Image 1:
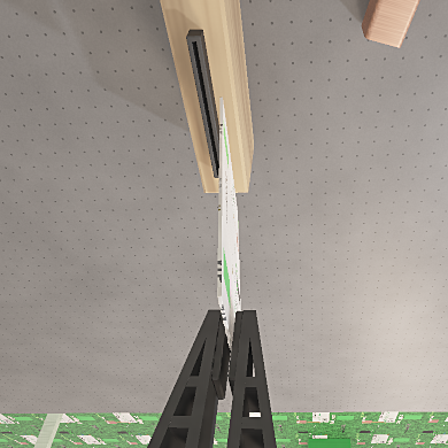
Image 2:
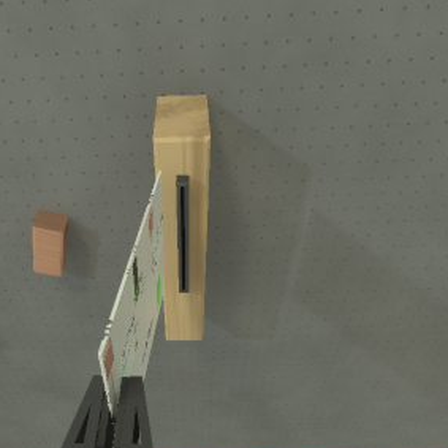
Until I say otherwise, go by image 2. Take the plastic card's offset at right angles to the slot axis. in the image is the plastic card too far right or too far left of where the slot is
too far left

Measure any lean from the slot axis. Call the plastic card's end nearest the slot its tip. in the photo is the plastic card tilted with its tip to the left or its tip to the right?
right

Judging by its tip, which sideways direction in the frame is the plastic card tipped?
Right

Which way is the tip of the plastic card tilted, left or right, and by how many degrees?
Right, 6.5 degrees

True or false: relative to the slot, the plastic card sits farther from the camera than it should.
False

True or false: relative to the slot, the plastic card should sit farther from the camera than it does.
True

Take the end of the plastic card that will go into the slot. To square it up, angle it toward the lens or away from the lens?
Toward the lens

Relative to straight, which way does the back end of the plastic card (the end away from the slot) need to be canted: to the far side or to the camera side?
Far side
